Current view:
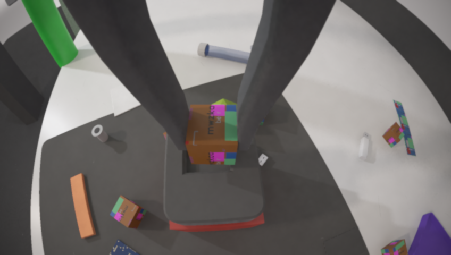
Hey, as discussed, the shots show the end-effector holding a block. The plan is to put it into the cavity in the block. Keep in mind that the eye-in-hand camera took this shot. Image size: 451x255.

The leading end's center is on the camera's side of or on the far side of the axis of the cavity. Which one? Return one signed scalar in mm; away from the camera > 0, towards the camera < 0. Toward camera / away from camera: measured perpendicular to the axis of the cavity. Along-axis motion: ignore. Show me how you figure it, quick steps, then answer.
Leading end at (213, 145), cavity at (206, 150)
Gap along the axis ≈ 10.1 mm
Pushed straight in, it lands at (214, 151)
Its miss has a component of 2.7 px towards the camera
Scale that way ≈ 1.27 px/mm
Offset = 2.7 / 1.27 = 2.1 mm
Final answer: -2.1

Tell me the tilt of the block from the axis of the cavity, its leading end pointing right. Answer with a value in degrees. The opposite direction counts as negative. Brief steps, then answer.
Leading end at (213, 145)
20 mm back along its center line: (212, 128)
If it were straight, that would be at (212, 130)
The difference has a component of 0.8 px right
At about 1.72 px/mm, that's 0.8 / 1.72 = 0.5 mm
Its top leans asin(0.5 / 20) = 1° that way, so its leading end points left
Final answer: -1

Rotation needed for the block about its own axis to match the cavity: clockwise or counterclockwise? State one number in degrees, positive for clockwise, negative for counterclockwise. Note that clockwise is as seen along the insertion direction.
-5

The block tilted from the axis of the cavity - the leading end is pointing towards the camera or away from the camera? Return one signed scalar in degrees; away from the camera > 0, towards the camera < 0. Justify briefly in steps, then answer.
If it were straight, the block would be seen about 26° from end-on
It's seen about 29° from end-on
Its top leans 29 - 26 = 3° away from the camera, so its leading end points towards the camera
Final answer: -3

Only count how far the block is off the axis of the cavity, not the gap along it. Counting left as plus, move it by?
5.3 mm

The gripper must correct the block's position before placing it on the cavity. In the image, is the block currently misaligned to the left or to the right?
To the right

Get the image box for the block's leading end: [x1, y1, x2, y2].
[191, 128, 234, 164]

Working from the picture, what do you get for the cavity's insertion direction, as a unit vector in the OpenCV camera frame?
[-0.01, 0.52, 0.86]

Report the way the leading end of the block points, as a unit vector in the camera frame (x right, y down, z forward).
[-0.02, 0.56, 0.83]

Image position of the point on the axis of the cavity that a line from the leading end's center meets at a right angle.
(205, 143)
